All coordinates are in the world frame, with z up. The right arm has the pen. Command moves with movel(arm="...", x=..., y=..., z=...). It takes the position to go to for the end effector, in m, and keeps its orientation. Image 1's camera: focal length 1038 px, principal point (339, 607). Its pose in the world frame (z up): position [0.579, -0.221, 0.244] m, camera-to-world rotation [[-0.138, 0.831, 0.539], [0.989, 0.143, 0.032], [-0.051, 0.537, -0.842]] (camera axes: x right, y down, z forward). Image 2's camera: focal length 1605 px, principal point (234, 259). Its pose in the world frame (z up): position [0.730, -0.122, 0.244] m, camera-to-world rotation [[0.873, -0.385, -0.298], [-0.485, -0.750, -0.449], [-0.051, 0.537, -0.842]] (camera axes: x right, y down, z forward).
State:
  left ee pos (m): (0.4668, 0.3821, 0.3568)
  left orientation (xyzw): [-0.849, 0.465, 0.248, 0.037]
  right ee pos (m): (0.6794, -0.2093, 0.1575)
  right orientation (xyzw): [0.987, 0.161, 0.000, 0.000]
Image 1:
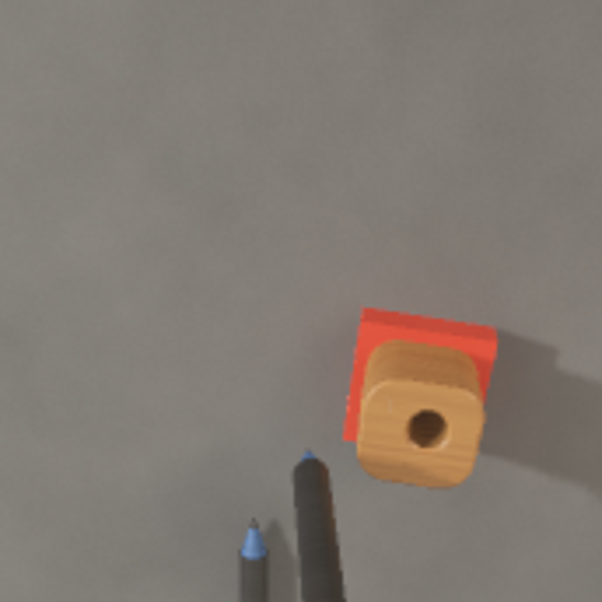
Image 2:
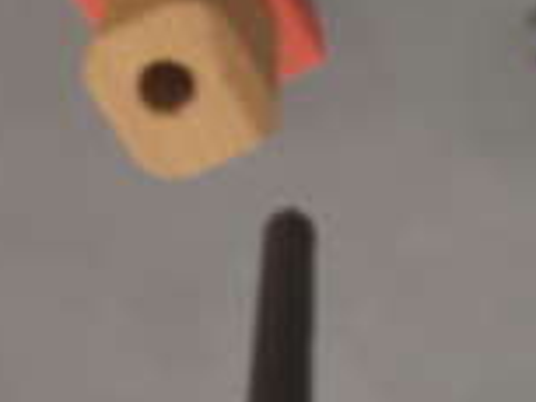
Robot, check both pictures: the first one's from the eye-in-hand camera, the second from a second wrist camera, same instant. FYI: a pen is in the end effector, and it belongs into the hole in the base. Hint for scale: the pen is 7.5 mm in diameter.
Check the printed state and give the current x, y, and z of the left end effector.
(0.4668, 0.3821, 0.3568)
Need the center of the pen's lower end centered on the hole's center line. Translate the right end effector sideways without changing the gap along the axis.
movel(arm="right", x=0.6722, y=-0.1851, z=0.1575)
